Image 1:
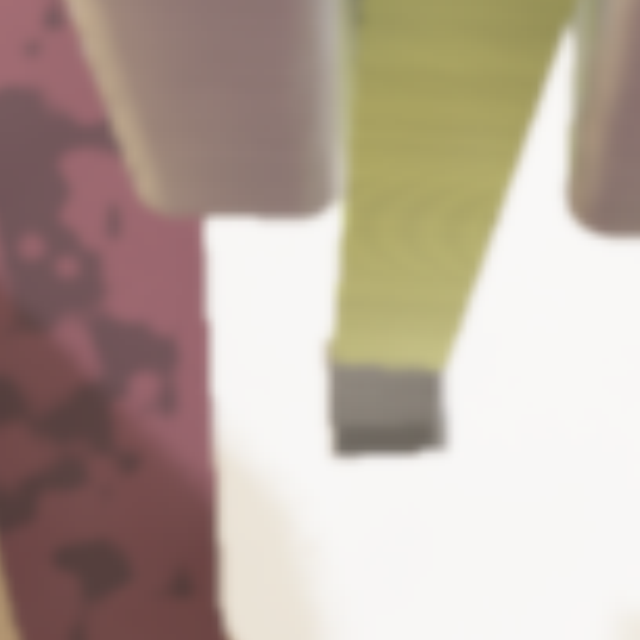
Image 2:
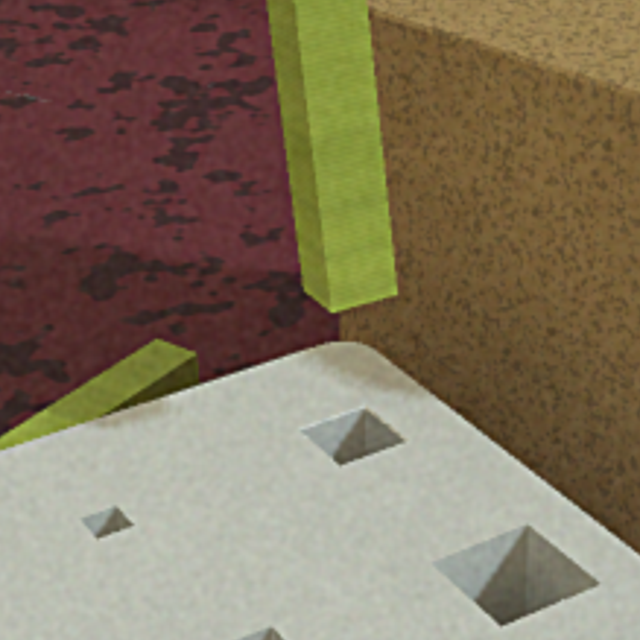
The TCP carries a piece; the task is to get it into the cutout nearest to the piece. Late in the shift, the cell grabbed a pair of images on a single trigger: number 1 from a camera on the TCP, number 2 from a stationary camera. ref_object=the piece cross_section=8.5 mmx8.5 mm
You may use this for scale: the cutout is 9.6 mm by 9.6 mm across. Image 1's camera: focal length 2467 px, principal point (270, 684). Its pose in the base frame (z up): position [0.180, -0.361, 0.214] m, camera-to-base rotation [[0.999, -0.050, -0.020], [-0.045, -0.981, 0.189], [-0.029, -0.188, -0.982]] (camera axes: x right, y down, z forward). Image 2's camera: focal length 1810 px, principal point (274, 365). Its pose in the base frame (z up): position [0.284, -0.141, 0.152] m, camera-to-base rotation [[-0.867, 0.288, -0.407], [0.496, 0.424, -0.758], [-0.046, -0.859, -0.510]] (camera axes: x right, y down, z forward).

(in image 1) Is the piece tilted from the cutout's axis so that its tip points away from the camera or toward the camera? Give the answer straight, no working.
Away

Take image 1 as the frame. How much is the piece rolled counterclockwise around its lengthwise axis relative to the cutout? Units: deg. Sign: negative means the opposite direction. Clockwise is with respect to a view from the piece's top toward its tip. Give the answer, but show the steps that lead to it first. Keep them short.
Across its tip, its midline runs from (332, 301) to (453, 310)
Matched to the cutout, that would run from (332, 309) to (453, 303)
So it's rolled about 7° clockwise
=> -7

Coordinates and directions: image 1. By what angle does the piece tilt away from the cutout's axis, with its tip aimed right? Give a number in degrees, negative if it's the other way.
-2
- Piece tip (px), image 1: (392, 306)
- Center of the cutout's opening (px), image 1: (387, 397)
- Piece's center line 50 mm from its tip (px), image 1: (437, 90)
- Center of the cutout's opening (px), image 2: (352, 434)
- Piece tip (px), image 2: (350, 292)
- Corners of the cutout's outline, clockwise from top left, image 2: (300, 428), (364, 406), (406, 440), (340, 464)
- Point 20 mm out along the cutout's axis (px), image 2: (348, 293)
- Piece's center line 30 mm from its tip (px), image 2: (321, 46)
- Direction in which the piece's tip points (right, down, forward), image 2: [0.12, 0.90, 0.42]
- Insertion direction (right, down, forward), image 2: [0.05, 0.86, 0.51]
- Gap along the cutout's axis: 20.3 mm
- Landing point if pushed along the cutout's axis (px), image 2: (354, 435)
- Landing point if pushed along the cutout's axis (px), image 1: (387, 394)
